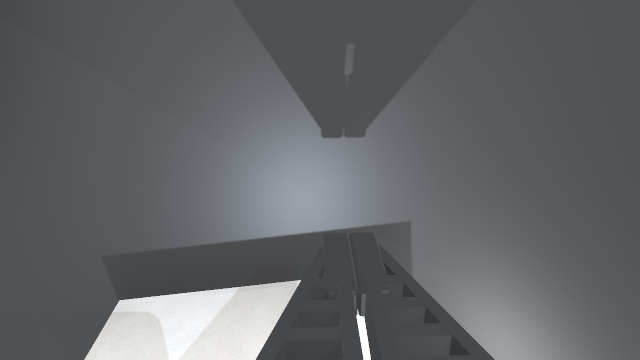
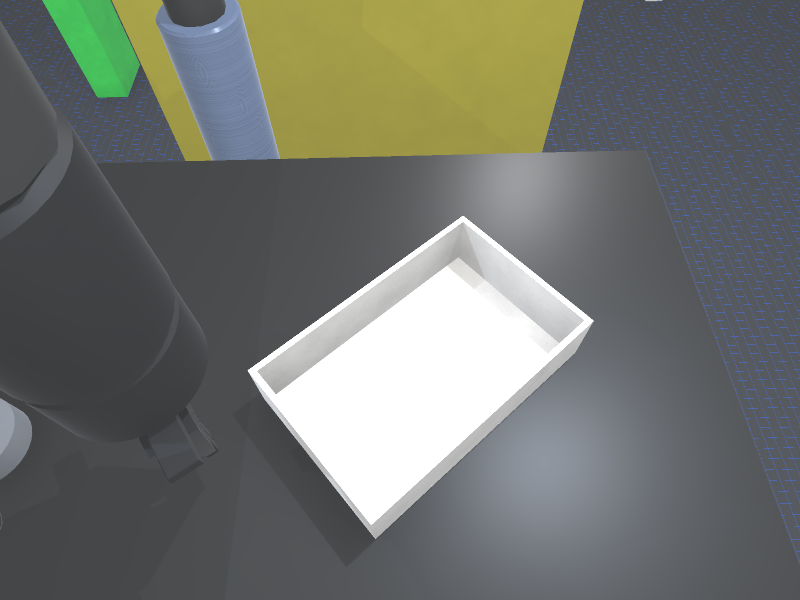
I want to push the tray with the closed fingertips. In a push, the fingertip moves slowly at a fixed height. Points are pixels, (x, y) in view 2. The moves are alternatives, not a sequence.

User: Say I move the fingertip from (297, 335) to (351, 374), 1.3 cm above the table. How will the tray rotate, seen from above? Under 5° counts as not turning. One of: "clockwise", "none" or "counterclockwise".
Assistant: counterclockwise

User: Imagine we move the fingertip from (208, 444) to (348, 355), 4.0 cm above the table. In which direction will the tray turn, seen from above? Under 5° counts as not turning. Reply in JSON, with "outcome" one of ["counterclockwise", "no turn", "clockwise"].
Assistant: {"outcome": "clockwise"}

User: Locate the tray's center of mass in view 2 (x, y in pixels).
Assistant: (423, 365)
